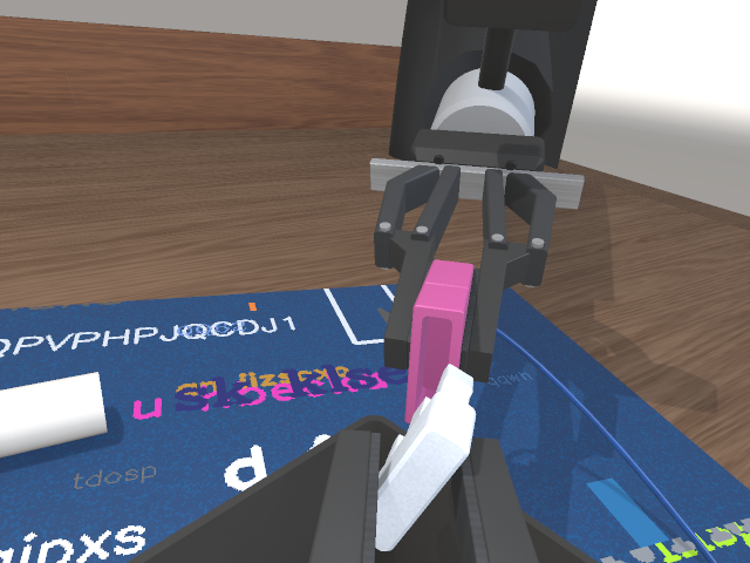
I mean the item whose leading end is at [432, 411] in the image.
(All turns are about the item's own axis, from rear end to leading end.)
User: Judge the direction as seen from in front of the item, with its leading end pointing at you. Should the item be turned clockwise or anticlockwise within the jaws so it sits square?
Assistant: Clockwise
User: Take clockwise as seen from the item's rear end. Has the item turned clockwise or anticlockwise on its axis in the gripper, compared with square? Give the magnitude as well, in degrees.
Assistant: Clockwise, 25 degrees
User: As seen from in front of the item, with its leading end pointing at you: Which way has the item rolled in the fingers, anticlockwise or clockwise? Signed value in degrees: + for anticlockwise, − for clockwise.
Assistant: 25
